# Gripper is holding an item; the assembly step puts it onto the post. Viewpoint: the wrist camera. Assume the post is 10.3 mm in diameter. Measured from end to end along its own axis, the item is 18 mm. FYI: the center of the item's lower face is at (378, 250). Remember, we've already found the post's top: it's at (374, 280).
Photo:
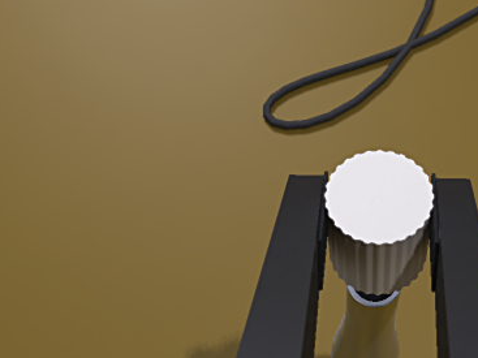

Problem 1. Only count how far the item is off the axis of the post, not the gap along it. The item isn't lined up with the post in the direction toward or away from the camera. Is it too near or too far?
Too near
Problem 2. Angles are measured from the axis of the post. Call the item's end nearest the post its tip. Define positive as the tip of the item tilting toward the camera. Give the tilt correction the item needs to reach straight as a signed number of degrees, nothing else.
-6
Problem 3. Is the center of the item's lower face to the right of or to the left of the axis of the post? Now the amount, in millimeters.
0 mm
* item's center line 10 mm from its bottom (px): (378, 220)
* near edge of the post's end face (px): (371, 306)
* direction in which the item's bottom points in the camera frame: [-0.02, 0.52, 0.85]
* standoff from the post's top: 20 mm
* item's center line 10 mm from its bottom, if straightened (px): (381, 227)
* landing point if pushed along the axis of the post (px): (373, 288)
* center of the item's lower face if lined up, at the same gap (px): (379, 240)
